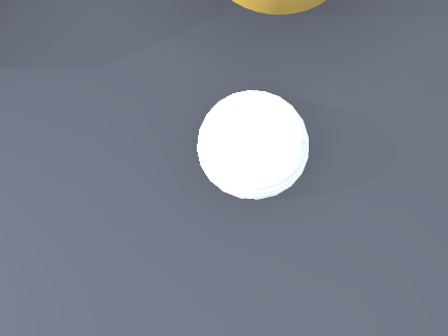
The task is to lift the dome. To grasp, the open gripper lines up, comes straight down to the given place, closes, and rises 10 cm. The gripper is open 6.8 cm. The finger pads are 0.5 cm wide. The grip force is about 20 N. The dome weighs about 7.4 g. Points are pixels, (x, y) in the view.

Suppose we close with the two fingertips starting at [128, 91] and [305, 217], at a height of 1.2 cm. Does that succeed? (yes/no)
no
